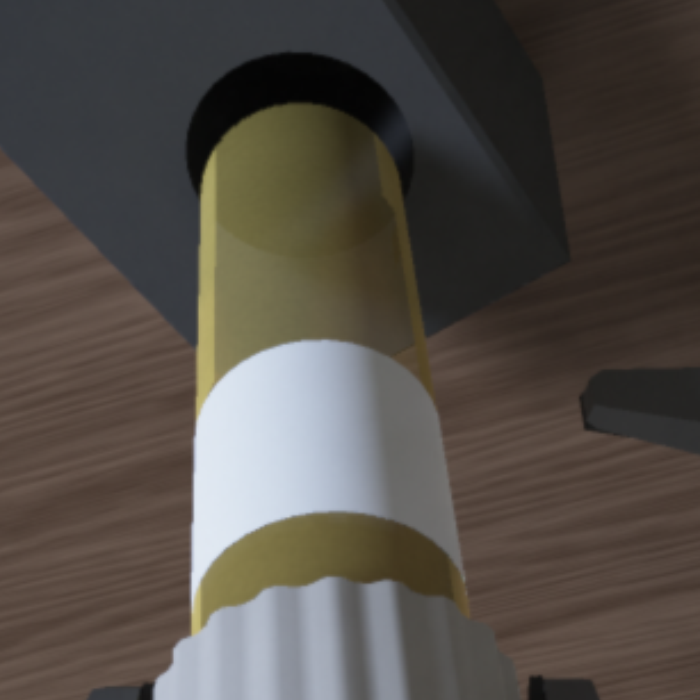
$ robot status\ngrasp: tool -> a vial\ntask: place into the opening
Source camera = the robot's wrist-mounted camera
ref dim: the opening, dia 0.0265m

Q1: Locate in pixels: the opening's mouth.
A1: (300, 160)
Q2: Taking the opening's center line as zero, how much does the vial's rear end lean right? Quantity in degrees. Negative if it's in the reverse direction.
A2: 3
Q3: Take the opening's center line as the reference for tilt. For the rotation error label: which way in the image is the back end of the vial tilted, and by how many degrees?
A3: Right, 3°
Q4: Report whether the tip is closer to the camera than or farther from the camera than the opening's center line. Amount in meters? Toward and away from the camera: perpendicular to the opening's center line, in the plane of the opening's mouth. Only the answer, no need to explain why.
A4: Farther, 0.0027 m
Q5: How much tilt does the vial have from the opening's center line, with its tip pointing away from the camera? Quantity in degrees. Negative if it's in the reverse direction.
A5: 5
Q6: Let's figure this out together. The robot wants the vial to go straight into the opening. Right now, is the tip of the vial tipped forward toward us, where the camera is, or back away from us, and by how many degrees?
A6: Back away from us, 5 degrees.
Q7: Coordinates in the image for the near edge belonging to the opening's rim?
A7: (304, 52)
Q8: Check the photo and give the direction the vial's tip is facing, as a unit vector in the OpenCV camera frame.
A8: [-0.09, -0.72, 0.68]
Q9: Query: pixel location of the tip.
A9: (301, 195)
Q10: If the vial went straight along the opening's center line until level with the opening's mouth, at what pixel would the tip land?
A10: (302, 181)
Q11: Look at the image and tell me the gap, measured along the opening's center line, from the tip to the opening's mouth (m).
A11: 0.0028 m
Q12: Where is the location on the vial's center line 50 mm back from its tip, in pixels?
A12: (320, 464)
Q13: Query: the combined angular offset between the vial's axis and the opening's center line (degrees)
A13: 6°
